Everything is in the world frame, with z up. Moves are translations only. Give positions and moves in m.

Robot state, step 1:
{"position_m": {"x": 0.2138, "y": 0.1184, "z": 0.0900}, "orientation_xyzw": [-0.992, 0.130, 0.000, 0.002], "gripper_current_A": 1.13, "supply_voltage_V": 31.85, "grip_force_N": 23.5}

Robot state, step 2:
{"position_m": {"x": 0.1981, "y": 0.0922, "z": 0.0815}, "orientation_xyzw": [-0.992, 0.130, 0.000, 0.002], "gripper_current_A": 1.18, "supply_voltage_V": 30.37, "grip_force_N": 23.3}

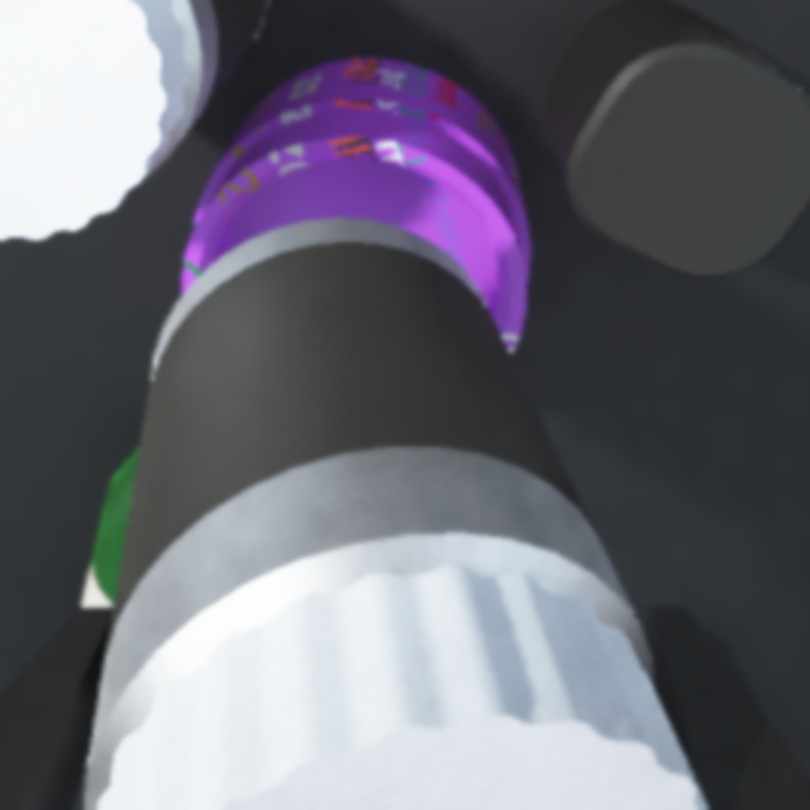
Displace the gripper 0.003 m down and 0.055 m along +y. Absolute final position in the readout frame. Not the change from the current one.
{"x": 0.1981, "y": 0.1472, "z": 0.0785}

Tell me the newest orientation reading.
[-0.992, 0.130, 0.000, 0.002]
